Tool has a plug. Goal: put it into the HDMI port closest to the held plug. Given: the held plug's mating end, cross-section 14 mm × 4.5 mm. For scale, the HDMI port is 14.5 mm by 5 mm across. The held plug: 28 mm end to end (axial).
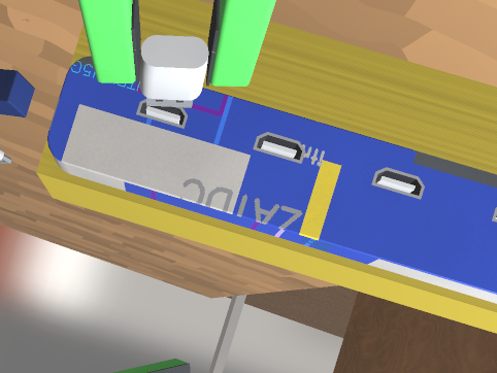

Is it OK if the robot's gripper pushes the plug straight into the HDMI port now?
Not yet. Tilt the plug's back end 2° left, pivoting on its leading end. Twist it 15° clockwise, as seen from its back end. Move the plug 2 mm left and 1 mm to the far side. Then slide it straight in.
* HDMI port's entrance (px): (163, 111)
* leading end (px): (169, 99)
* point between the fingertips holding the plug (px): (173, 62)
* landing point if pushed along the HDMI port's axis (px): (168, 113)
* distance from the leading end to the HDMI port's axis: 2 mm
